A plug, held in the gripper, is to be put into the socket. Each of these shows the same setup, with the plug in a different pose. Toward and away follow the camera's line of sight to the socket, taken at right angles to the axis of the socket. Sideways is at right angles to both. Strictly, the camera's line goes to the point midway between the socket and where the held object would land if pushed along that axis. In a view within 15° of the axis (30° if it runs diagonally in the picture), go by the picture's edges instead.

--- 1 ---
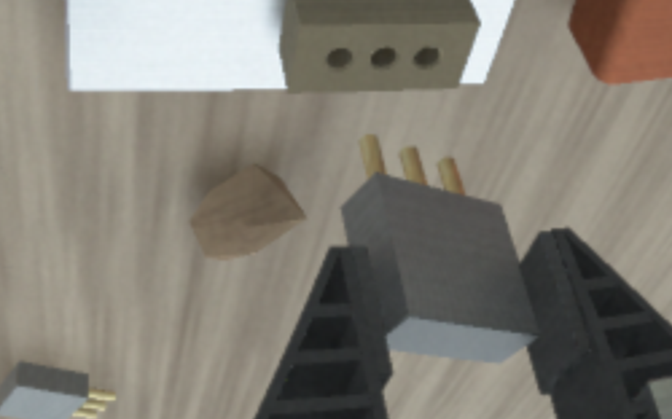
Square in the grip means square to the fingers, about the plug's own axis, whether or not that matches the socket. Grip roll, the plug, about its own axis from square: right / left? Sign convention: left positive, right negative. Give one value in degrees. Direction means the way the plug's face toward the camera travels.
-23
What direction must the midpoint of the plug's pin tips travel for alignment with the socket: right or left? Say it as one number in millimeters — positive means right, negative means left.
0.8
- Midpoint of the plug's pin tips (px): [408, 152]
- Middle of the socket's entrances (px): [384, 59]

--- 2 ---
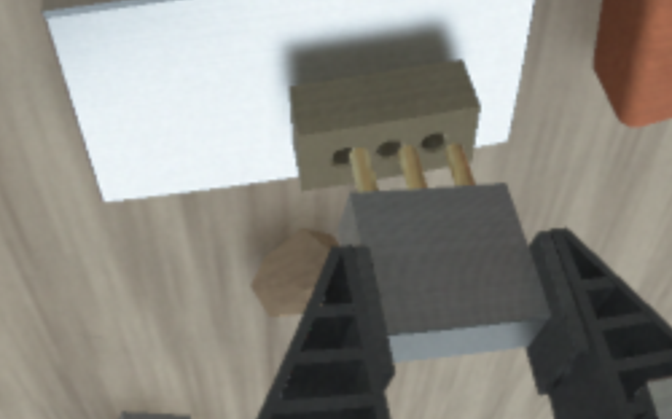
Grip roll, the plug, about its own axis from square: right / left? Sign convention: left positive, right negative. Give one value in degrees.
0
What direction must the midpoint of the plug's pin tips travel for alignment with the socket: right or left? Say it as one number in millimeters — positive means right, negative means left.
-2.7
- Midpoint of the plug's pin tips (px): [407, 151]
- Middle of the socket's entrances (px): [389, 150]

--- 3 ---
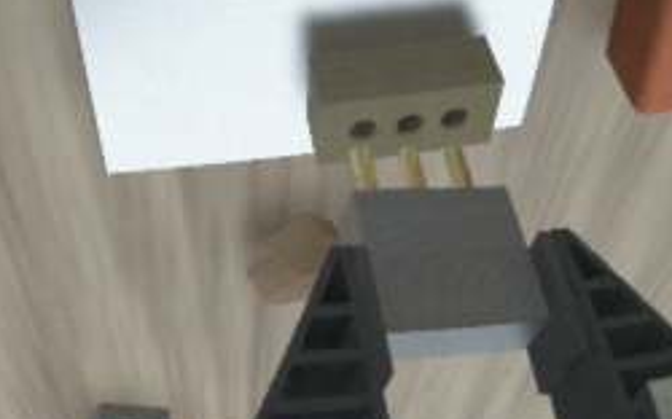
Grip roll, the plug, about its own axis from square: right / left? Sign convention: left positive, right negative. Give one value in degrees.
-3
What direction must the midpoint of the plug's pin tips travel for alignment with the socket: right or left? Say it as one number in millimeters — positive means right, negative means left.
1.7
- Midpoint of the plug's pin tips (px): [407, 152]
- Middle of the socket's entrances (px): [410, 125]

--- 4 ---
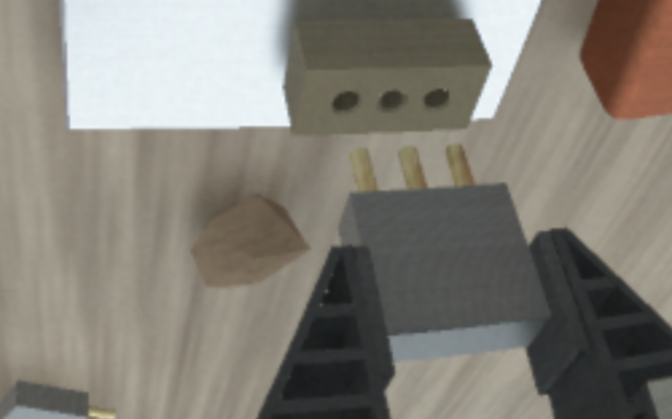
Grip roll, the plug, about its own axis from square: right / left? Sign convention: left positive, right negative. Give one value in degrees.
0
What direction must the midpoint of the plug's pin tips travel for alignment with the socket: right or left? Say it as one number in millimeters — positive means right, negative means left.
0.0
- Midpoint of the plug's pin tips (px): [407, 151]
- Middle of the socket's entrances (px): [392, 101]

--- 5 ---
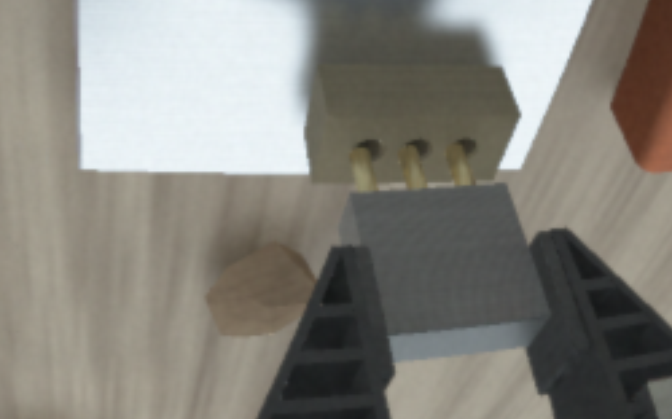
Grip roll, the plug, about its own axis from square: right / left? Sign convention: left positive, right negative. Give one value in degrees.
0
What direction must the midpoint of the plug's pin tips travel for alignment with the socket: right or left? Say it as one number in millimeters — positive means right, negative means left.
1.5
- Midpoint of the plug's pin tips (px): [407, 151]
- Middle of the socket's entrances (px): [416, 150]

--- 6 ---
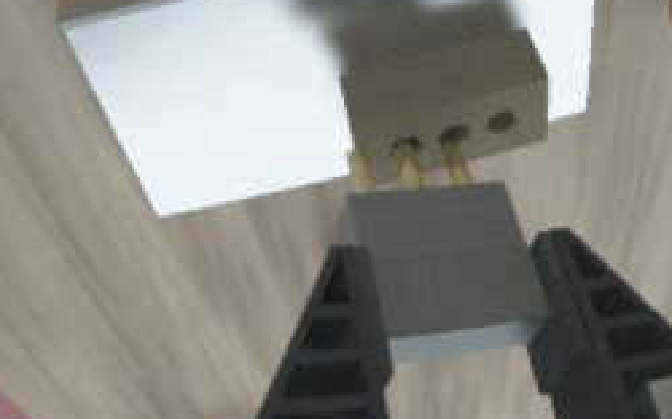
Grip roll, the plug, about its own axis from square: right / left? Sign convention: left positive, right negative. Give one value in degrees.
0
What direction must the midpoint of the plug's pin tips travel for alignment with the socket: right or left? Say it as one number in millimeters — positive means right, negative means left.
8.5
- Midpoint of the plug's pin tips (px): [403, 150]
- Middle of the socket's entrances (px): [454, 136]

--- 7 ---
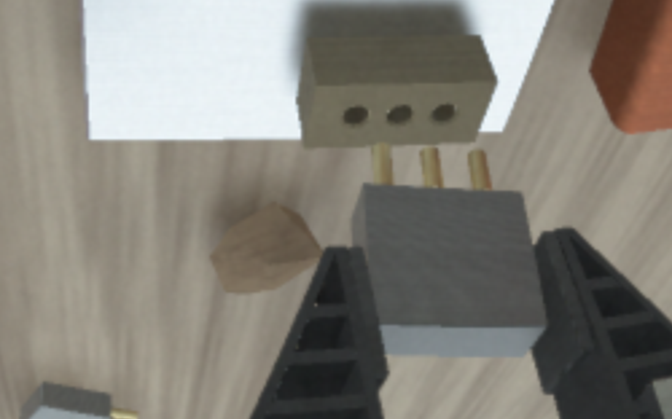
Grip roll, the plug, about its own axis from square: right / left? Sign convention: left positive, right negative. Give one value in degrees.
0
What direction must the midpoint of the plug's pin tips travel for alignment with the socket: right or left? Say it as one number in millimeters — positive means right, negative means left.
-3.0
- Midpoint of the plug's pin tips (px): [429, 152]
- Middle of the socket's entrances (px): [400, 116]

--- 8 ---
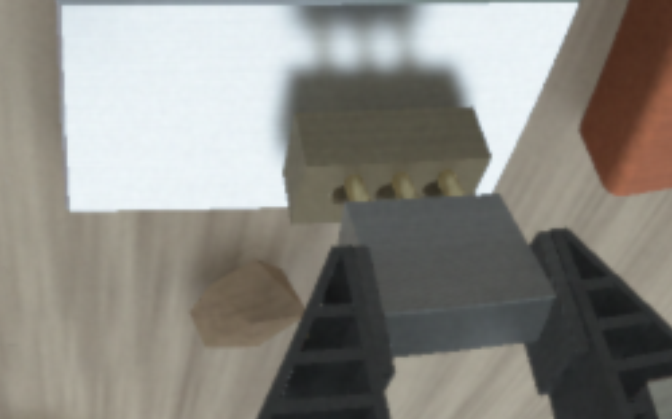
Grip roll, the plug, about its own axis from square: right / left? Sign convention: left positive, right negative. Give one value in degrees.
0
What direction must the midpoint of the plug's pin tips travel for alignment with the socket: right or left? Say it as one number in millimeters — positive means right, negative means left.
-2.0
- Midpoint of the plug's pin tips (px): [400, 179]
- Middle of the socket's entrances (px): [391, 192]
